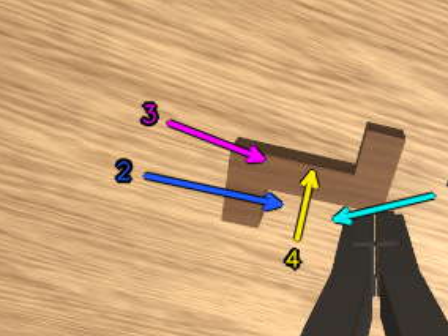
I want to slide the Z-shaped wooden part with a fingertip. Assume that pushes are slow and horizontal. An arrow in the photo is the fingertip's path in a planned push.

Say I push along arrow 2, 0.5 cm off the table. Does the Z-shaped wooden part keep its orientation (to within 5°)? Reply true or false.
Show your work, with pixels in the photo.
The push goes from (146, 175) to (279, 204).
In the photo, it goes mostly right.
The center of mass is at (311, 176).
The push's line passes below the center of mass.
Pushing right, below the center of mass, turns it counterclockwise.
Answer: false
